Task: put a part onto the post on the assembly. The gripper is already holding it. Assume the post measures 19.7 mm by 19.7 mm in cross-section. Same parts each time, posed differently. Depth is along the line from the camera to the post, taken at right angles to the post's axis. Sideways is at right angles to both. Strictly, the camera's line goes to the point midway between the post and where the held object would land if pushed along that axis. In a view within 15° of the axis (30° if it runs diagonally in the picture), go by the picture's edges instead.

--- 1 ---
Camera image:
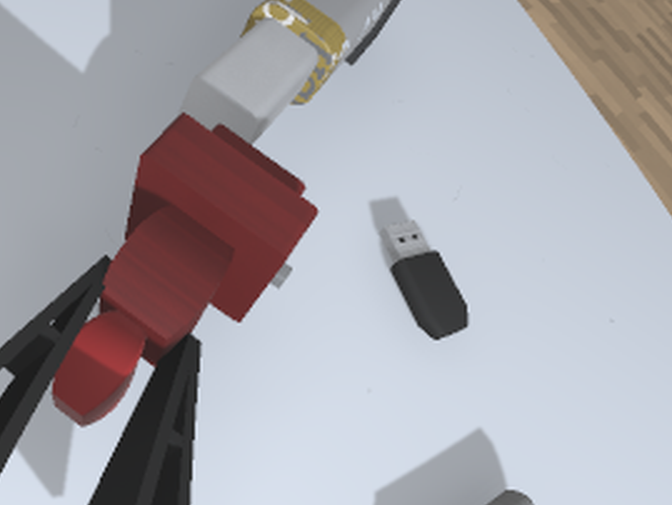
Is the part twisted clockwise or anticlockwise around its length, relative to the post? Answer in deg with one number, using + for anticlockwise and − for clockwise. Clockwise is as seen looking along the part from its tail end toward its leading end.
1
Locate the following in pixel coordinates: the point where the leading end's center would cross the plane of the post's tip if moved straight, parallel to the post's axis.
(270, 153)

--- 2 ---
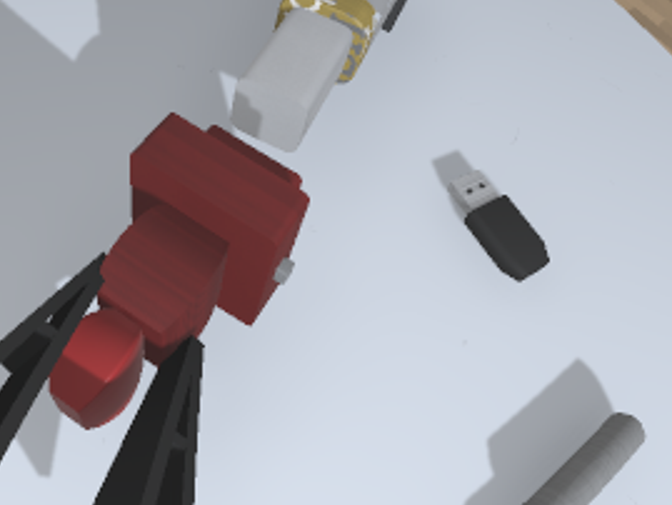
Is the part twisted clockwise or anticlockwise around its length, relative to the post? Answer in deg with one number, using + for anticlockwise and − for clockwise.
-1
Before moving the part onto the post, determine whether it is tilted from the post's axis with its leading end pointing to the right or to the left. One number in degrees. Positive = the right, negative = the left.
6
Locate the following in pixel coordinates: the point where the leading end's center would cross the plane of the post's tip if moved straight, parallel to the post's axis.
(286, 119)
